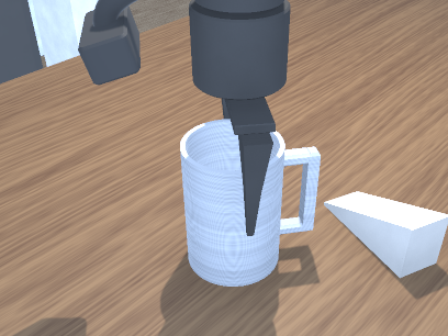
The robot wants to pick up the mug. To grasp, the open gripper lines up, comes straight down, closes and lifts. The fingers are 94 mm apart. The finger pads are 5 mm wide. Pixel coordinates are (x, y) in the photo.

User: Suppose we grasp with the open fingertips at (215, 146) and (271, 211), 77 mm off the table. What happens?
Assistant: It's held firmly, and lifts cleanly.
